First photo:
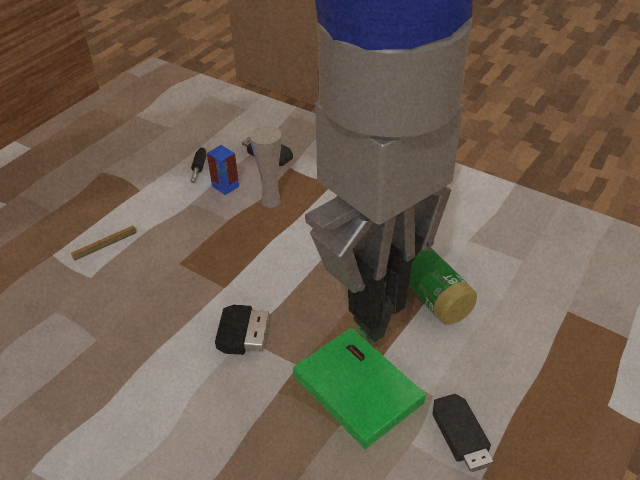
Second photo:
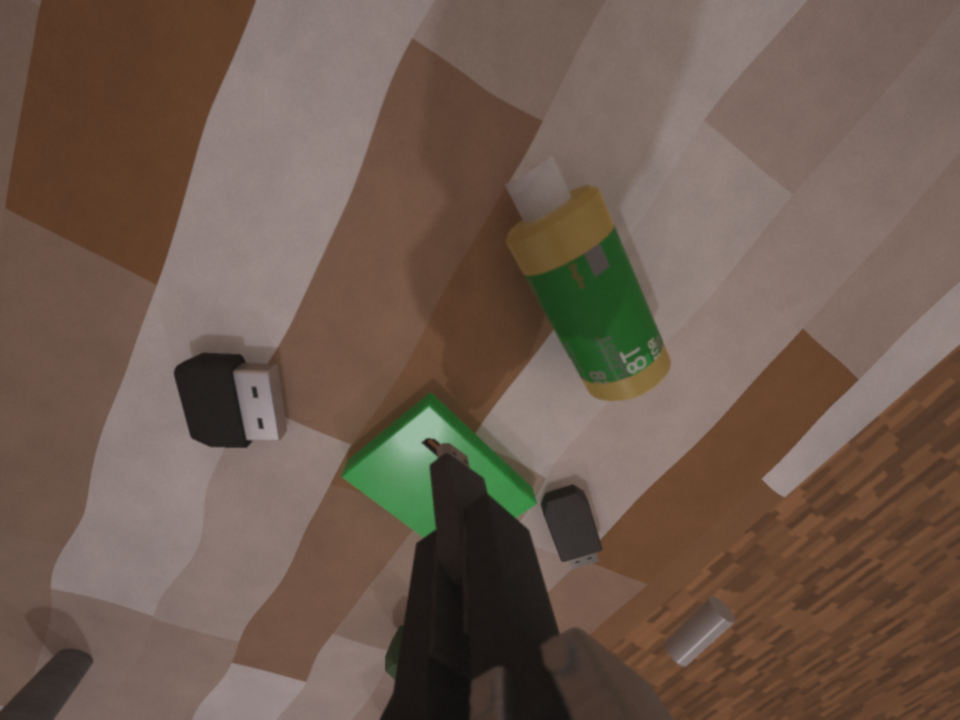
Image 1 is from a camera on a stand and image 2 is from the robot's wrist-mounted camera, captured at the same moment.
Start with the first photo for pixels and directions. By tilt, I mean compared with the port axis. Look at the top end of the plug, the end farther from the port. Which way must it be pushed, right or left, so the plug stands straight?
Left

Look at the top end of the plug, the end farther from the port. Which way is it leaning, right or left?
Right

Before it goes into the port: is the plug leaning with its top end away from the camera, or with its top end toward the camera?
toward

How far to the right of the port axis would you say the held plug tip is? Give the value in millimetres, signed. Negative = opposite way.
6

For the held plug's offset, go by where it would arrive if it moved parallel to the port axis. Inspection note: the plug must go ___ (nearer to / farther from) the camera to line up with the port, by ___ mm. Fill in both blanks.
Nearer to, 6 mm

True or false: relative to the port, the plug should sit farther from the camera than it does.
False
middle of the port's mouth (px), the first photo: (356, 352)
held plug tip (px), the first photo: (366, 335)
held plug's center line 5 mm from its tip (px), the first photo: (367, 331)
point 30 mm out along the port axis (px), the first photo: (357, 321)
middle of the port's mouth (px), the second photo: (438, 450)
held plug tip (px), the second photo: (454, 452)
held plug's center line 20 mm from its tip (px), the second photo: (462, 498)
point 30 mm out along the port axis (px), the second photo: (435, 507)
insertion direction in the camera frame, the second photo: [-0.06, -0.39, 0.92]
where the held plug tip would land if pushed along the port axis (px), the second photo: (454, 437)
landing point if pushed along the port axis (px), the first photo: (365, 344)
